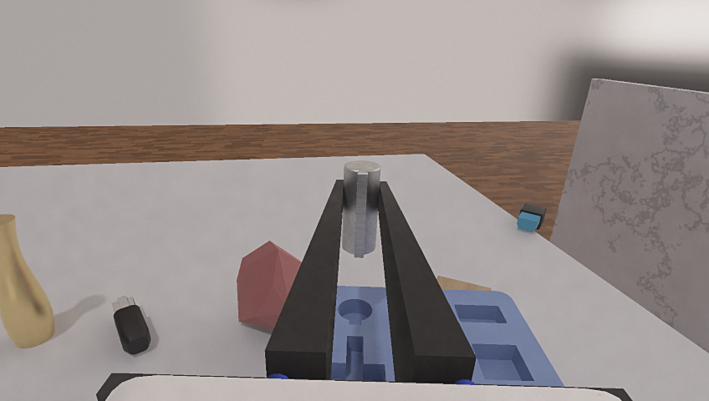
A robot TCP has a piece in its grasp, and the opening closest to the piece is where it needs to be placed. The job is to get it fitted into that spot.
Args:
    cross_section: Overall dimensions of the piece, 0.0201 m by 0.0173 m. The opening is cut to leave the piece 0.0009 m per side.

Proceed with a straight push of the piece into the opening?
Yes. It's lined up and straight, so push it straight in.
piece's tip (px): (358, 246)
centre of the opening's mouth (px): (355, 309)
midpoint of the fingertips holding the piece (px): (360, 191)
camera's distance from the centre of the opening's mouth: 22.3 cm
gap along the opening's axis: 39.7 mm
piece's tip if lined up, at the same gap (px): (358, 246)
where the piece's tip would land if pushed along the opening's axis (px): (355, 310)
